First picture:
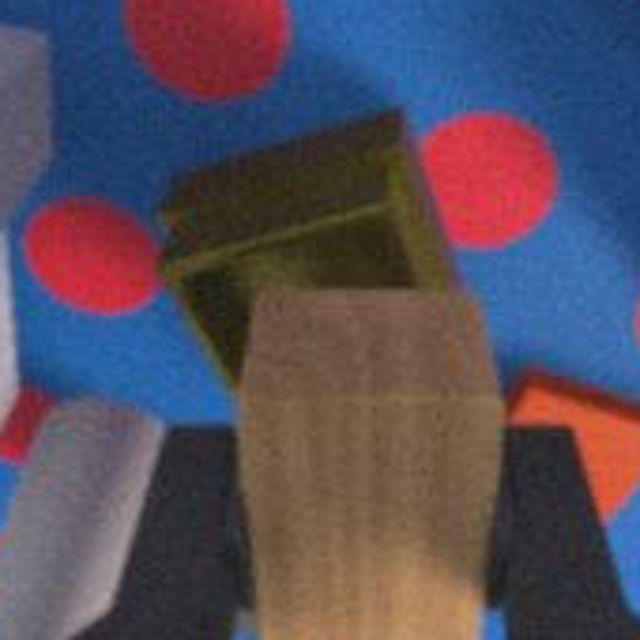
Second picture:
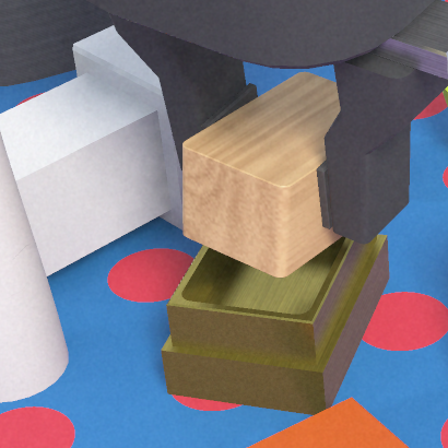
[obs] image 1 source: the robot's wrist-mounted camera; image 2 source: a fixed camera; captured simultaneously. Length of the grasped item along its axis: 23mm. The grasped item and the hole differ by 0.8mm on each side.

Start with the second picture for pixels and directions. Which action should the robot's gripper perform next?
Swing the grasped item's tail end 6 deg to the left, pivoting on its leading end. Turn it 19 deg anticlockwise, as seen from its tail end. Move the grasped item 4.6 mm to the left and 3.5 mm away from the viewer. Then slide it straight in.
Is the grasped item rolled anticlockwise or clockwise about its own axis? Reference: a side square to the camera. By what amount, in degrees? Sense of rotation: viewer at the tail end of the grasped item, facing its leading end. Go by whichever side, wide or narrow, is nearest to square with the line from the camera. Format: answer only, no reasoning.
36 deg clockwise
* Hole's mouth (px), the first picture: (333, 375)
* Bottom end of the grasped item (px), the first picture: (367, 427)
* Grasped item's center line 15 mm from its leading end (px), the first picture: (369, 503)
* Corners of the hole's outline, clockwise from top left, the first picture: (172, 277), (378, 221), (471, 460), (298, 494)
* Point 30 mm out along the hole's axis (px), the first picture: (311, 535)
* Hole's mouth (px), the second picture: (273, 248)
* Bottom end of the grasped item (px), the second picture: (291, 215)
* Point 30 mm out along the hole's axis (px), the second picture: (262, 135)
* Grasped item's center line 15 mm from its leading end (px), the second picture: (293, 156)
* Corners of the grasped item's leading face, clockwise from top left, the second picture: (178, 234), (299, 155), (399, 196), (282, 281)
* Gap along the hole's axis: 10.9 mm
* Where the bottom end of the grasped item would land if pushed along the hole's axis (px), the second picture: (294, 255)
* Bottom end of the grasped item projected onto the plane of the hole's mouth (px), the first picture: (371, 375)
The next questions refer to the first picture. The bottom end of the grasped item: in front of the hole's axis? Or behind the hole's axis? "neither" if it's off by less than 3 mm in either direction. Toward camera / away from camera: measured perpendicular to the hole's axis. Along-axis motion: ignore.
neither
